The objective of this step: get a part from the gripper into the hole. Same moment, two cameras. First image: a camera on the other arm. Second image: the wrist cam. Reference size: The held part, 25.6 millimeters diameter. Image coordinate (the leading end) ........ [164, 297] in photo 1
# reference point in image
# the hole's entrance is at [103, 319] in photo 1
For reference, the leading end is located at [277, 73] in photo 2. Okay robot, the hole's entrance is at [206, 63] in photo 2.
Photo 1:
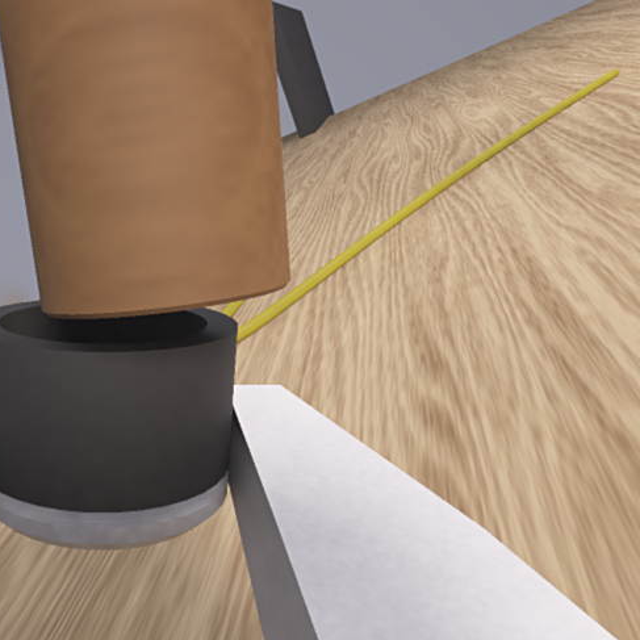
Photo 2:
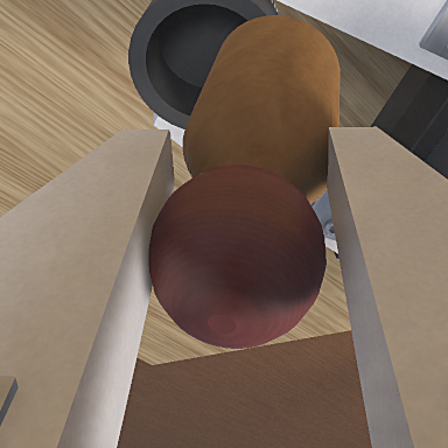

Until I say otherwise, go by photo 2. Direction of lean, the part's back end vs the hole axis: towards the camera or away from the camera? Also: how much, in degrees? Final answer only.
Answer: Away, 5.8 degrees
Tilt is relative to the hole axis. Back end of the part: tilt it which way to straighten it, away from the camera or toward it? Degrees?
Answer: Toward the camera, 5.8°
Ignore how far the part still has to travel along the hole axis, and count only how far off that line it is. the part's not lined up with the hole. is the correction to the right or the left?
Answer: to the left
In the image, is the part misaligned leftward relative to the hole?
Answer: No
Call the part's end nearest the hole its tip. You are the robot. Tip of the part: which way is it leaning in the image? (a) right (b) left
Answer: a
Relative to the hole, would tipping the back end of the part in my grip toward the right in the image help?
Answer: Yes
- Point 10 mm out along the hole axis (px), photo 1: [103, 238]
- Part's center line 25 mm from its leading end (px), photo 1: [135, 37]
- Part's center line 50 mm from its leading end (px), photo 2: [240, 238]
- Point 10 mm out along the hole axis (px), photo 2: [202, 81]
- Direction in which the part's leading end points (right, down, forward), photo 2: [0.13, -0.50, 0.85]
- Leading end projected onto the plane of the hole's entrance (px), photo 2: [276, 64]
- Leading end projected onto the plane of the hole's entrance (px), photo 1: [163, 345]
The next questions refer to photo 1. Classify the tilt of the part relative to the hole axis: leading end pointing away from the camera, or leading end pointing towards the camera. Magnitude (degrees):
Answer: Towards, 3.9 degrees
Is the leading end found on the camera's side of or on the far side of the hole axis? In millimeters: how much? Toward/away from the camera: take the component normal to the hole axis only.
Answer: Camera's side, 13.4 mm
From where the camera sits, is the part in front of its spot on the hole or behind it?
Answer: in front
